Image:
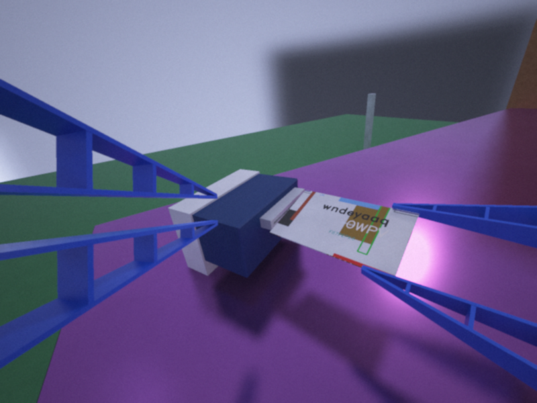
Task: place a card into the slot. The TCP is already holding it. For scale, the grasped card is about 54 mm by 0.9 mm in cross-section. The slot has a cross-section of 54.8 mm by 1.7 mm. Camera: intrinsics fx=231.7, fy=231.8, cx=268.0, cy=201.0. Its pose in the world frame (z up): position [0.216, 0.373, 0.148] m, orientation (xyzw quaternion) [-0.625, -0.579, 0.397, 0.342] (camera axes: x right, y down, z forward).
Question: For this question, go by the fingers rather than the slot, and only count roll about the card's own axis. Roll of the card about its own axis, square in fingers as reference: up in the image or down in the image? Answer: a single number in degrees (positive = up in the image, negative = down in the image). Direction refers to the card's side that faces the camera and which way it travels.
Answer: 0
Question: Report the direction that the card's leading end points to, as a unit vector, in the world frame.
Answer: [-0.65, -0.76, -0.01]
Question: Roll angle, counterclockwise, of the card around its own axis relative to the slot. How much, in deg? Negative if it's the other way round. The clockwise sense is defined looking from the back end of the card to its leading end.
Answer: 14
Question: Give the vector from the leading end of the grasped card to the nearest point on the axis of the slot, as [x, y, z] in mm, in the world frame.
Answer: [-7.4, 4.7, -3.1]
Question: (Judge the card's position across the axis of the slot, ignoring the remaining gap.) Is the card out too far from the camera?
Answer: No
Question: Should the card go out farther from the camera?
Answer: Yes
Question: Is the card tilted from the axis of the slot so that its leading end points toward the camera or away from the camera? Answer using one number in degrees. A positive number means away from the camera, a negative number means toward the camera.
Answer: 7
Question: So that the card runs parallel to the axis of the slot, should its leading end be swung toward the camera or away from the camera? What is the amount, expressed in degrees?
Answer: Toward, 7°
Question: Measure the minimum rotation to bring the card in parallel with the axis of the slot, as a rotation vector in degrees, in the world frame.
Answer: [0, 0, 8]
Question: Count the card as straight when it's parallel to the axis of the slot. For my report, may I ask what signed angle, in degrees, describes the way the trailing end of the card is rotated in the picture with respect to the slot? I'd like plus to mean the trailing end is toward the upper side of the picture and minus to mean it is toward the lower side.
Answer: -4°
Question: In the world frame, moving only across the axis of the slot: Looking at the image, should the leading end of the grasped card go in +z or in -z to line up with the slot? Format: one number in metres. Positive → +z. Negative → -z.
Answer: -0.0031
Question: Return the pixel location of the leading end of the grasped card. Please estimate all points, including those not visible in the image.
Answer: [288, 209]
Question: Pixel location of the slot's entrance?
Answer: [290, 207]
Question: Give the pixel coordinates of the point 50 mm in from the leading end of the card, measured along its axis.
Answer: [348, 226]
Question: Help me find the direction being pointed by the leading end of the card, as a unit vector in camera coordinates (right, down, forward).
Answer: [-0.77, -0.21, 0.61]
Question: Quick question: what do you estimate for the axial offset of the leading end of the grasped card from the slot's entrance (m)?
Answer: 0.0036 m
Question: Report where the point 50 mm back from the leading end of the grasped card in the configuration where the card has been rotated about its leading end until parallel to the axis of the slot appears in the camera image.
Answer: [351, 222]
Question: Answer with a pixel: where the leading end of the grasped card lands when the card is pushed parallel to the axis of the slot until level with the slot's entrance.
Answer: [285, 208]
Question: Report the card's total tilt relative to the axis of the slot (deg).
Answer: 8°
